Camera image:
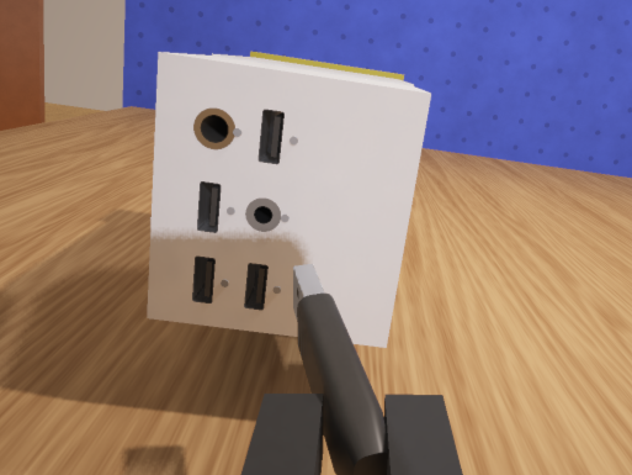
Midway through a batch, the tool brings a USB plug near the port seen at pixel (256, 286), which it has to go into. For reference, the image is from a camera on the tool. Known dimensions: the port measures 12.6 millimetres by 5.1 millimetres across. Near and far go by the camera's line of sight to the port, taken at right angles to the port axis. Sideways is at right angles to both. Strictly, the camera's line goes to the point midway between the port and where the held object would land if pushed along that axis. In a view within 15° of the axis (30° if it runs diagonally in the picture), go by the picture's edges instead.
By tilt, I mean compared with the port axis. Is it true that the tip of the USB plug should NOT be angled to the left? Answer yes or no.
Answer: yes
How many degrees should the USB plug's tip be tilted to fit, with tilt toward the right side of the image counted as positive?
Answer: 20°
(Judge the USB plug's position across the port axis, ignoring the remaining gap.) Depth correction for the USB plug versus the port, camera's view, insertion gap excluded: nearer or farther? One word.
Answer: farther
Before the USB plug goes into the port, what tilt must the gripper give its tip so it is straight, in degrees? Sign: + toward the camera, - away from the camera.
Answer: -3°
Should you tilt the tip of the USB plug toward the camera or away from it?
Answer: away
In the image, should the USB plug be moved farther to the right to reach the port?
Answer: No
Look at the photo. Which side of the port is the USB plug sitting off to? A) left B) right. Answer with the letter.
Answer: B
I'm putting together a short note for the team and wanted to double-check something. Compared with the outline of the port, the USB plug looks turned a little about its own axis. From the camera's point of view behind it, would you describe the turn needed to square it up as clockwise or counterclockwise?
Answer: Clockwise
